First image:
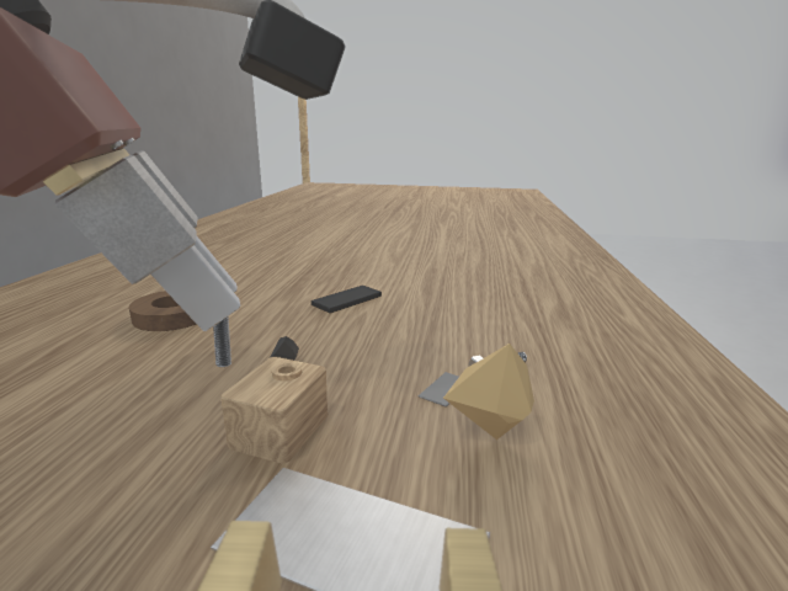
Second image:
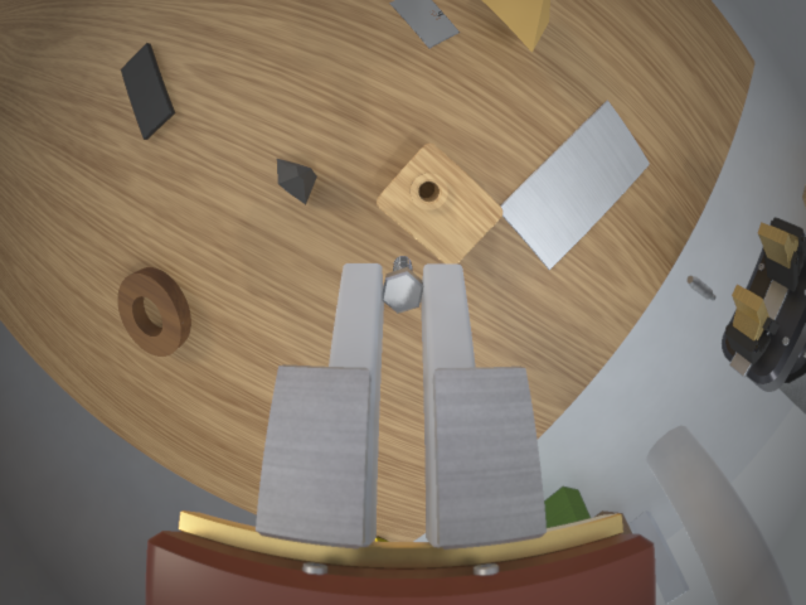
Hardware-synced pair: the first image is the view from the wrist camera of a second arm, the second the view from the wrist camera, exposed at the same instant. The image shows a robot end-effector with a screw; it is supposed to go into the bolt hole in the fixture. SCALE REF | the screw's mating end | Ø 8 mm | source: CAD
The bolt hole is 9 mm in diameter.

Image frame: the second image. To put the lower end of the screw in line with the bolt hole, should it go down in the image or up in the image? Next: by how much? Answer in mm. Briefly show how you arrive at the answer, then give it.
Tip at (402,264), bolt hole at (429,191)
Gap along the axis ≈ 2.6 mm
Pushed straight in, it lands at (402,262)
Its miss has a component of 71.4 px down in the image
Scale that way ≈ 2.28 px/mm
Offset = 71.4 / 2.28 = 31.3 mm
=> up, 31.3 mm
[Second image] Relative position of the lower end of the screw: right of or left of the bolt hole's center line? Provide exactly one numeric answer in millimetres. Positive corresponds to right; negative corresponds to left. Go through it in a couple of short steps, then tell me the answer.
Tip at (402,264), bolt hole at (429,191)
Gap along the axis ≈ 2.6 mm
Pushed straight in, it lands at (402,262)
Its miss has a component of 25.8 px left
Scale that way ≈ 2.33 px/mm
Offset = 25.8 / 2.33 = 11.1 mm
=> -11.1
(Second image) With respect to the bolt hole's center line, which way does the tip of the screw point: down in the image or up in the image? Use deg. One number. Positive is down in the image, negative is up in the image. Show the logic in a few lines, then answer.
Tip at (402,264)
30 mm back along its center line: (402,283)
If it were straight, that would be at (402,287)
The difference has a component of 4.0 px up in the image
At about 2.72 px/mm, that's 4.0 / 2.72 = 1.5 mm
Its rear end leans asin(1.5 / 30) = 3° that way, so its tip points down in the image
=> +3
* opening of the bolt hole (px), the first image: (286,368)
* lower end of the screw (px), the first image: (223,364)
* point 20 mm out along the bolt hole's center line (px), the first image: (284,334)
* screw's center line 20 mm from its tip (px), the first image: (221,329)
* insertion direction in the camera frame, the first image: [-0.01, 0.94, 0.34]
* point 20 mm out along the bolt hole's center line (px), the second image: (433,194)
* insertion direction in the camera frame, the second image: [0.00, -0.38, 0.92]
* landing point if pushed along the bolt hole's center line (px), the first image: (224,368)
